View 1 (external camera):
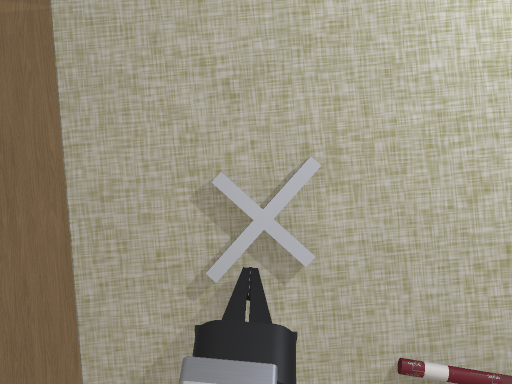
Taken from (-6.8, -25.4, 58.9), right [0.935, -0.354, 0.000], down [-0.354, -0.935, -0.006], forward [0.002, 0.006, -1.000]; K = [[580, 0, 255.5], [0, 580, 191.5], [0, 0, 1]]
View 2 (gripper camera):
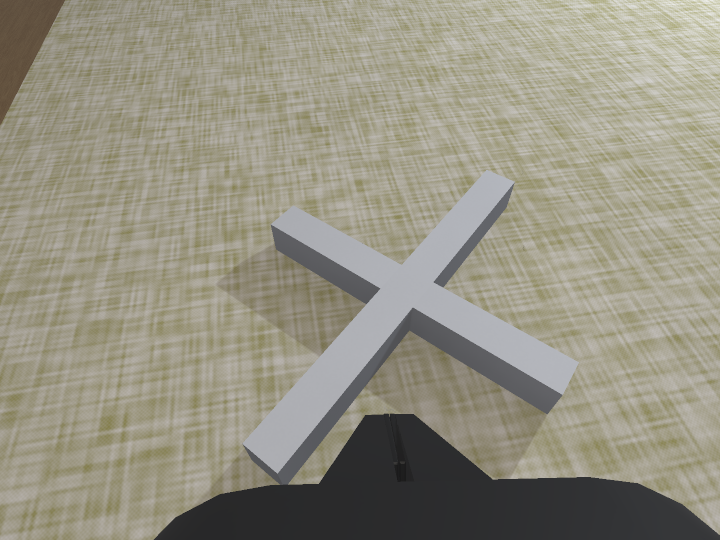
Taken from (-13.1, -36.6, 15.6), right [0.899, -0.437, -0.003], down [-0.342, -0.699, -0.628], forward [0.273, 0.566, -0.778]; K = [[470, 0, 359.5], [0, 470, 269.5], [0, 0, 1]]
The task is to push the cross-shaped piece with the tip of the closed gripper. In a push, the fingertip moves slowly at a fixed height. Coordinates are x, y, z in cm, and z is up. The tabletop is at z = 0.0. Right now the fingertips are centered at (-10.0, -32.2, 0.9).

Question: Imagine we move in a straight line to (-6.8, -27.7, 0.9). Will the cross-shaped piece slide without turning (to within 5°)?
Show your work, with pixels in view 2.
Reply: The push goes from (389, 433) to (406, 291).
In view 2, it goes mostly up.
The center of mass is at (405, 297).
The push's line passes through the center of mass.
Pushing up, through the center of mass, slides it with almost no turn.
Answer: Yes

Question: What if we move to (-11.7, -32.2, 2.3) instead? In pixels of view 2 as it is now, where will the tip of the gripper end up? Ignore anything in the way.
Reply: (337, 442)

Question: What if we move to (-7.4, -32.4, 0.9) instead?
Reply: (463, 404)
